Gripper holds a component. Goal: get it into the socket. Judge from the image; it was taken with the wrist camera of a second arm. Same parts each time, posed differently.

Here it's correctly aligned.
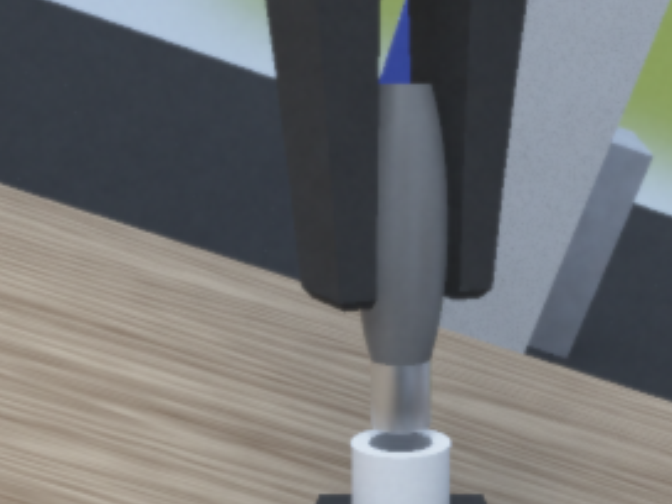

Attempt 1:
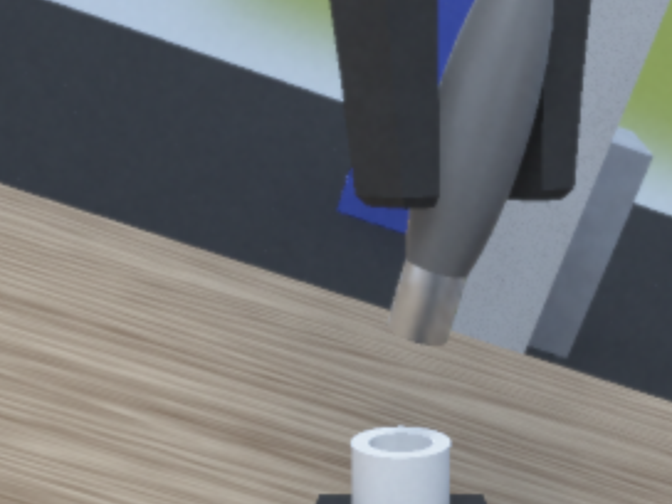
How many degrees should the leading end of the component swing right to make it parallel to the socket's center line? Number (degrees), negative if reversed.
16.0
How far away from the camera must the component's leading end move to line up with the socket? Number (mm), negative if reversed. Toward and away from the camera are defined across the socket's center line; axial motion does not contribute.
3.7
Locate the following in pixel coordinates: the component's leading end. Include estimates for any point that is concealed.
(416, 334)
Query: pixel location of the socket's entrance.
(400, 441)
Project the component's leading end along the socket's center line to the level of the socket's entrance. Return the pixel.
(416, 450)

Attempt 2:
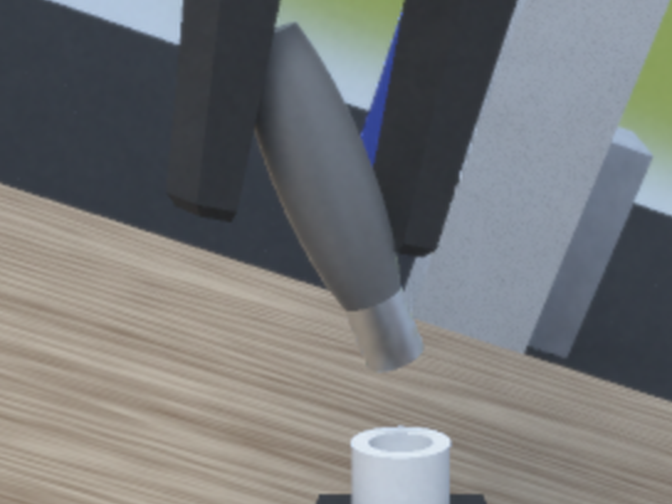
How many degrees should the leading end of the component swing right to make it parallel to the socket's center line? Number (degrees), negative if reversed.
-20.1
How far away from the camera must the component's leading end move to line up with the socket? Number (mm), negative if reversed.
-1.2
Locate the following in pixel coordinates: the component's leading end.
(396, 357)
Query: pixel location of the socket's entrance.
(400, 441)
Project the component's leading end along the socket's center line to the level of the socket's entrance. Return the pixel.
(396, 438)

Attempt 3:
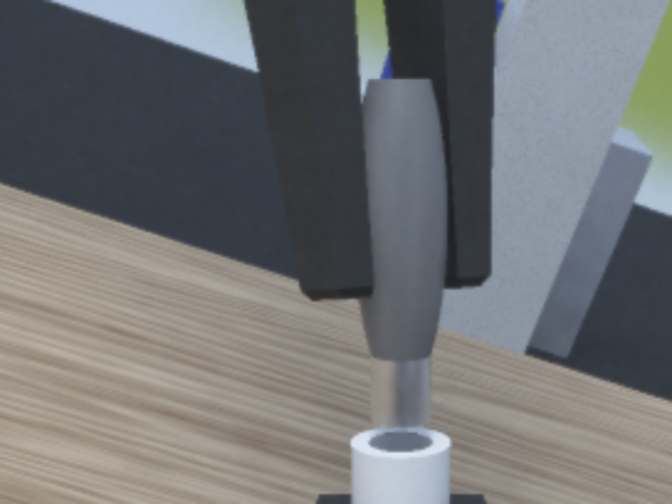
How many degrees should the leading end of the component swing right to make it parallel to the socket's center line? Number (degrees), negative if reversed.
-0.2
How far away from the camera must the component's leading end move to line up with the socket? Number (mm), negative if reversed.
-0.1
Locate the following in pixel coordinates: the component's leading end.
(401, 420)
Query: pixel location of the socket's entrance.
(400, 441)
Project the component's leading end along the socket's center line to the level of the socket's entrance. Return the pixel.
(401, 441)

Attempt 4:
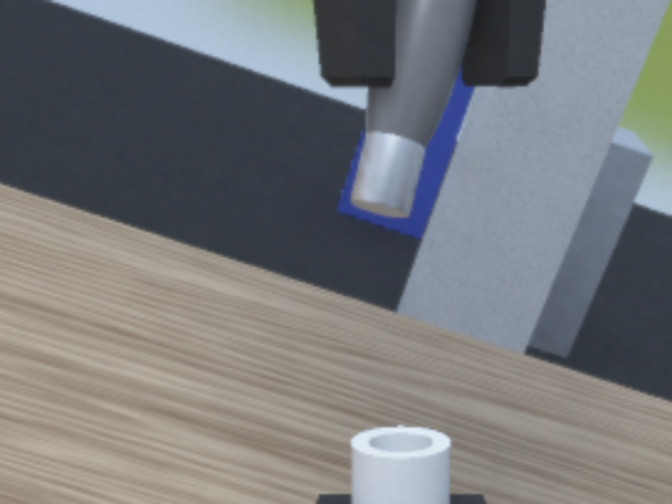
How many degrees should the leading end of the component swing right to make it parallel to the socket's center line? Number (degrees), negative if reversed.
13.9
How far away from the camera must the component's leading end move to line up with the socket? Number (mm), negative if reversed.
-6.2
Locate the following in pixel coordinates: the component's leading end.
(379, 209)
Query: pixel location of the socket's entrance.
(400, 441)
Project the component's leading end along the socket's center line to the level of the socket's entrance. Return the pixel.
(381, 427)
